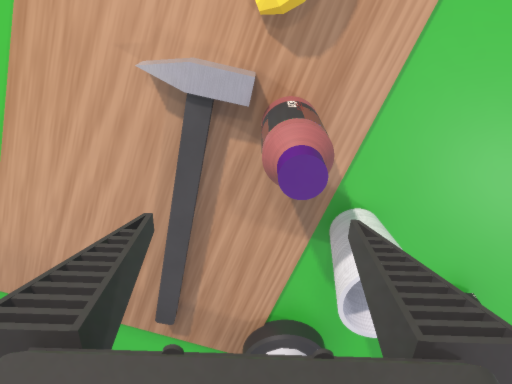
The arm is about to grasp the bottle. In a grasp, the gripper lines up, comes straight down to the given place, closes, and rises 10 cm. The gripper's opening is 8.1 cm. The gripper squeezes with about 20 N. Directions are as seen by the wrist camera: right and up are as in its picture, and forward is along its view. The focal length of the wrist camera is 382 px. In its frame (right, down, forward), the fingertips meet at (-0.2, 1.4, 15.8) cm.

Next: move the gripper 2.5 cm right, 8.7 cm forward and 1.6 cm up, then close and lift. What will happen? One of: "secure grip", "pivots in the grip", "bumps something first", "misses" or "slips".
slips
